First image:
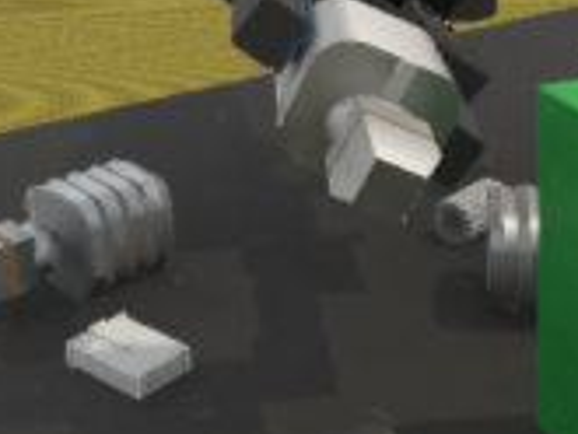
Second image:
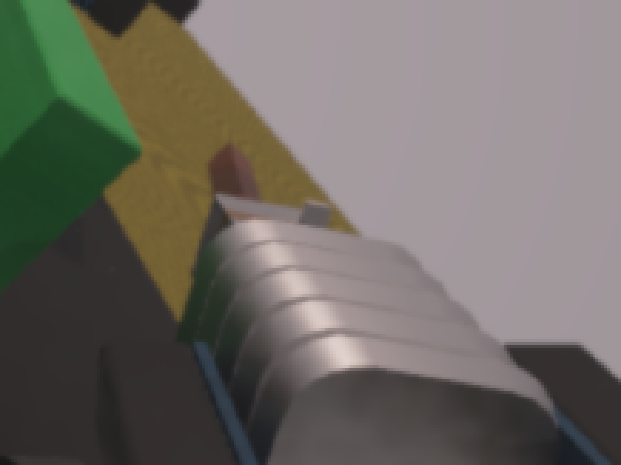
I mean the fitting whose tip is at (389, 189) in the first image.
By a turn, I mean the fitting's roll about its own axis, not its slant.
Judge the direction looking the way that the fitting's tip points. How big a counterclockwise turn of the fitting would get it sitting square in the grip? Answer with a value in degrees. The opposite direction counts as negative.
11.5
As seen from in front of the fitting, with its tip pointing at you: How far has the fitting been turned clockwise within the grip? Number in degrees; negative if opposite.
-11.5
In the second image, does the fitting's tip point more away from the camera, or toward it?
Away
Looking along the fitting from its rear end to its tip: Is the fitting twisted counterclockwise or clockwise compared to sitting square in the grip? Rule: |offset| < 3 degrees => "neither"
Clockwise
